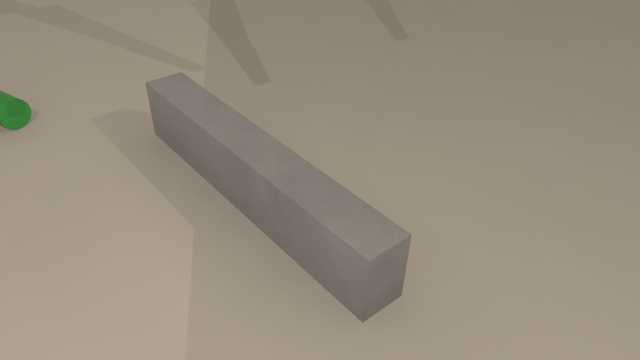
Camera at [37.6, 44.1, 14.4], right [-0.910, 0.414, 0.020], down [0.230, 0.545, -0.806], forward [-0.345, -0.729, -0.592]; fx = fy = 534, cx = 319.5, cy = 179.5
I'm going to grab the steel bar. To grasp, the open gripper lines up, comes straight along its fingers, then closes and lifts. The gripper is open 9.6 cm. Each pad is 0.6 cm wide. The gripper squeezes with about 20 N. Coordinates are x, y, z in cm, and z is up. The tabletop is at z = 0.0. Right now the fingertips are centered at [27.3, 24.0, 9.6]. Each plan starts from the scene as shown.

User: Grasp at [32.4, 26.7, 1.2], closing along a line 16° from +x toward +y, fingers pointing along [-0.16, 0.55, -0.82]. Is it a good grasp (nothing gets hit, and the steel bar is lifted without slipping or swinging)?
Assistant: Yes

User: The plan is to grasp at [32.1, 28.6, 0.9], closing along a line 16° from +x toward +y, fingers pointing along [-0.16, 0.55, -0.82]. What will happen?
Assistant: It's held firmly, and lifts cleanly.
